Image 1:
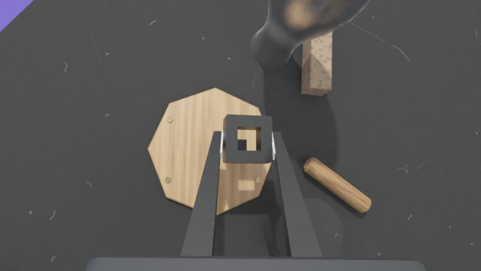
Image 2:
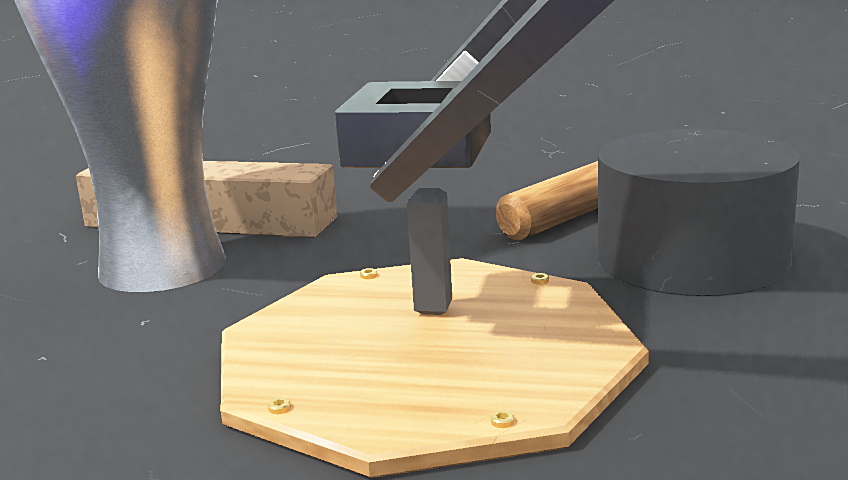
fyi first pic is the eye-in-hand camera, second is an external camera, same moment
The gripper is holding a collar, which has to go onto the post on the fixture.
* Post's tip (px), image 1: [241, 144]
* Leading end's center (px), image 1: [245, 141]
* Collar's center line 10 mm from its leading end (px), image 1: [249, 138]
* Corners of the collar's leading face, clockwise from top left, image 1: [223, 118], [266, 119], [267, 163], [222, 163]
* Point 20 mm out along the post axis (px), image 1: [249, 140]
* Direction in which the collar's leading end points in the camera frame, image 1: [-0.19, 0.15, 0.97]
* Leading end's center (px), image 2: [418, 148]
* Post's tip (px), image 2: [426, 190]
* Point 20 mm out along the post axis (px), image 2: [421, 96]
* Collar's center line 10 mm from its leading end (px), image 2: [415, 101]
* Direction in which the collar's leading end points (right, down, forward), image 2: [0.06, 0.93, 0.36]
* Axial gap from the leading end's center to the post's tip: 9.0 mm
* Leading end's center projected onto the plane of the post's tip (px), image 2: [421, 190]
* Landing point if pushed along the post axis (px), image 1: [241, 142]
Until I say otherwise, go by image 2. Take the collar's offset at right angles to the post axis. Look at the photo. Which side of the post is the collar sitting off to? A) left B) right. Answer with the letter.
A
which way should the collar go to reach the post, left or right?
right
